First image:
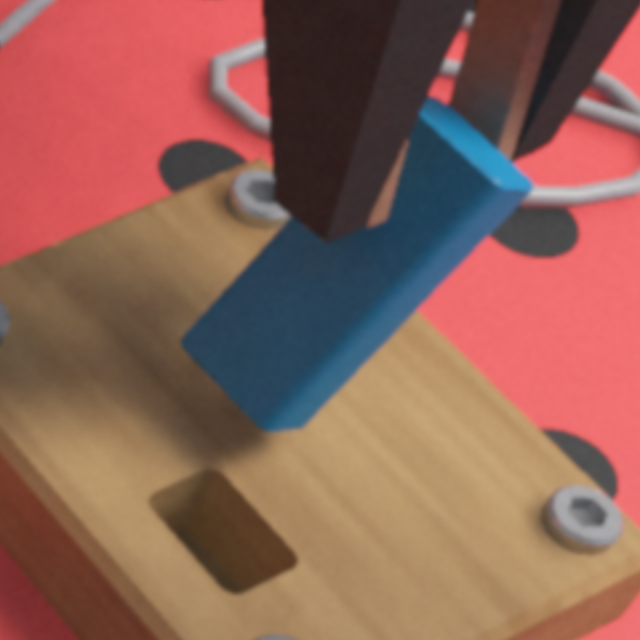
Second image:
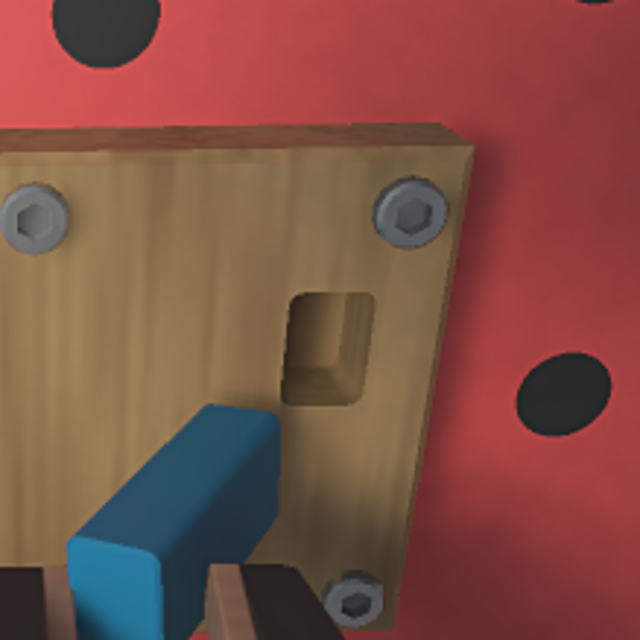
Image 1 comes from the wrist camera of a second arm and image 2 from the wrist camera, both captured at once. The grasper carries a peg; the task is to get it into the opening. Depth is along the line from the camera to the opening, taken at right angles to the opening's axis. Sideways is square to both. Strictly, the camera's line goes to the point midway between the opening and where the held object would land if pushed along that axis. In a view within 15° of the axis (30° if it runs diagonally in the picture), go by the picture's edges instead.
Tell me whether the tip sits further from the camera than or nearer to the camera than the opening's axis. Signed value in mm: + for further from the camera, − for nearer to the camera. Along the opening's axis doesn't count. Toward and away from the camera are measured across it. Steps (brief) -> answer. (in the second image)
The second image: tip at (240, 461), opening at (326, 350)
The first image: tip at (239, 385), opening at (222, 530)
Let g be the gap along the axis, d the offset away from the second image's camera, and s the offset to the right in the second image
s ≈ -11.7 mm
In the second image it looks 4.7 mm out along the axis: 0.47 g + 0.88 d + 0.1 s = 4.7
In the first image it looks 11.8 mm out along the axis: 0.65 g + 0.02 d - 0.76 s = 11.8
Solving: g = 4.3 mm, d = 4.4 mm
Final answer: 4.4

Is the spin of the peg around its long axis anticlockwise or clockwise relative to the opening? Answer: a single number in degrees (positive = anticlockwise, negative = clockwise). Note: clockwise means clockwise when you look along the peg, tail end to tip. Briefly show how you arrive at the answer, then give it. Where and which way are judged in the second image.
Across its tip, its midline runs from (201, 455) to (281, 468)
Matched to the opening, that would run from (201, 452) to (280, 471)
So it's rolled about 5° anticlockwise
Final answer: 5

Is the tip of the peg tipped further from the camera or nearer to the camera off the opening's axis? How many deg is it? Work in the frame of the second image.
further, 17°

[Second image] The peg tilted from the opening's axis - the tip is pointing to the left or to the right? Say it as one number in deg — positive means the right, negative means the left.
26

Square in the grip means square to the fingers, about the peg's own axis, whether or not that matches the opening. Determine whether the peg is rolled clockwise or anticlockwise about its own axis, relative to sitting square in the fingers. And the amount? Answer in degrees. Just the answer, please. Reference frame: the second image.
anticlockwise, 4°
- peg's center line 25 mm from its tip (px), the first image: (444, 165)
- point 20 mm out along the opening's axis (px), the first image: (297, 380)
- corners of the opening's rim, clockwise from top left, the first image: (141, 498), (214, 463), (305, 563), (230, 599)
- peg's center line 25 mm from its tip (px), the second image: (128, 592)
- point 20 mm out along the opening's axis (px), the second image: (392, 451)
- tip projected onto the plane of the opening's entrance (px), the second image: (232, 440)
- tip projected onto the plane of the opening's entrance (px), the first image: (224, 416)
